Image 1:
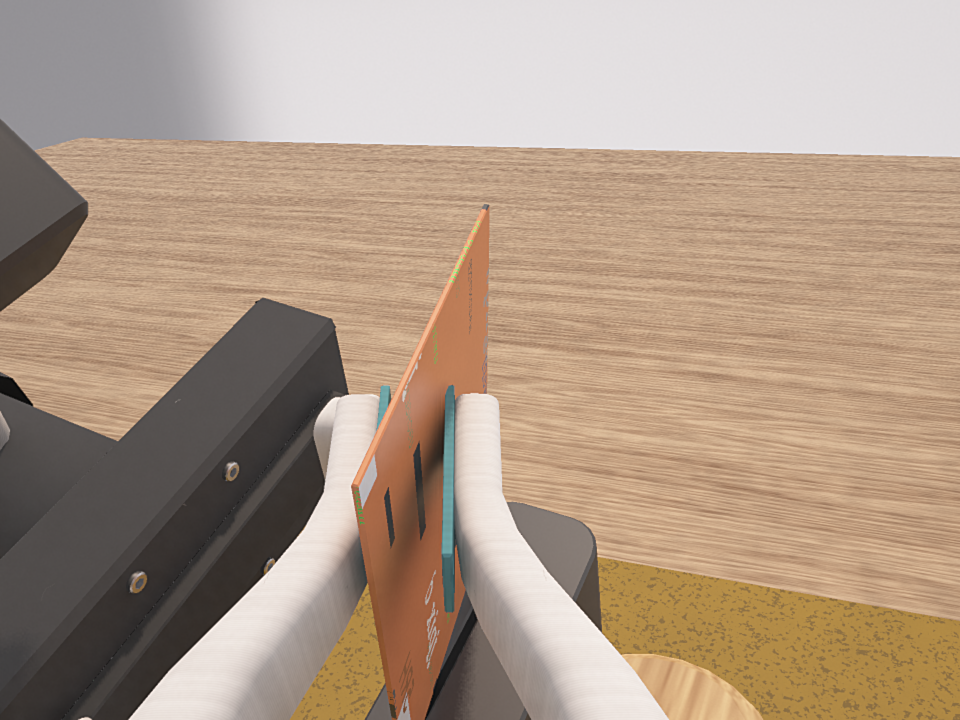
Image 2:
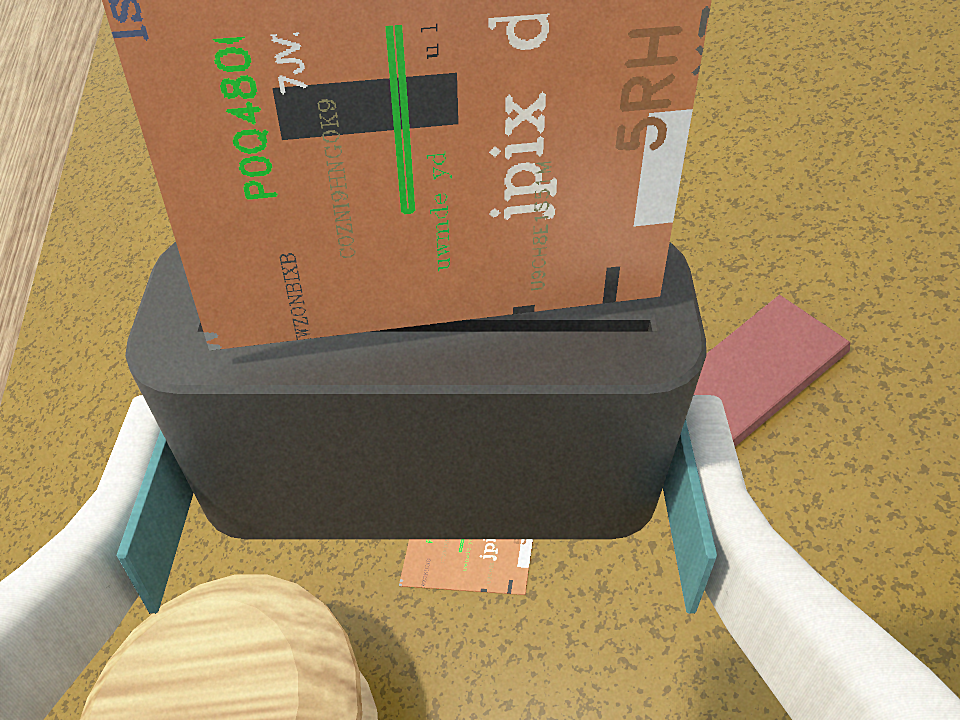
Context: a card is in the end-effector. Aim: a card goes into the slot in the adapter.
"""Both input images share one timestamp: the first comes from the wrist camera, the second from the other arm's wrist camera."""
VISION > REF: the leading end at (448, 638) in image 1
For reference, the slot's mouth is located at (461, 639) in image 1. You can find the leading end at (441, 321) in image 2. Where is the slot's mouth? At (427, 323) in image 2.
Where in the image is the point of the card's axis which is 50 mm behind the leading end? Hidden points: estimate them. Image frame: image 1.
(440, 488)
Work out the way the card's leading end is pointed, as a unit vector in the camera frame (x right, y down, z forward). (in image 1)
[0.00, 0.71, 0.71]
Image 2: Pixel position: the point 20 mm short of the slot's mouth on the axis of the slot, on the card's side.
(418, 195)
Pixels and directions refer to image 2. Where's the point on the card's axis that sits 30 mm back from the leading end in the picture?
(429, 79)
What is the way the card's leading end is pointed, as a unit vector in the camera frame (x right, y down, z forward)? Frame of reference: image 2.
[0.01, 0.74, 0.68]
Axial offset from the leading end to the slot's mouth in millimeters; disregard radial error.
2.2 mm
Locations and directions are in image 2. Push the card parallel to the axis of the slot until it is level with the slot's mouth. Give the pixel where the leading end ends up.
(442, 333)
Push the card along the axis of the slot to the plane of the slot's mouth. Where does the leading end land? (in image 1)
(449, 644)
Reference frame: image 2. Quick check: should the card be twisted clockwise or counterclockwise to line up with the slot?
clockwise
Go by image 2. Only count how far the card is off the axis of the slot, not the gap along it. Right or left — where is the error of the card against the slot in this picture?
Right
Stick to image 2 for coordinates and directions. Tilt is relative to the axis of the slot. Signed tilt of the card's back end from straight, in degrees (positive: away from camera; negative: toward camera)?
+8°
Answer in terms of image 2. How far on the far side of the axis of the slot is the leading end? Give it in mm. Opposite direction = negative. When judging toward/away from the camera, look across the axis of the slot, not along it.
-1.9
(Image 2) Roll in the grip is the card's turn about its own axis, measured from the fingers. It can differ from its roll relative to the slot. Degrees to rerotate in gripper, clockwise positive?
-16°
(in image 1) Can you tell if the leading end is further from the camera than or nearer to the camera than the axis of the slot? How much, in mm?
Nearer, 0.2 mm
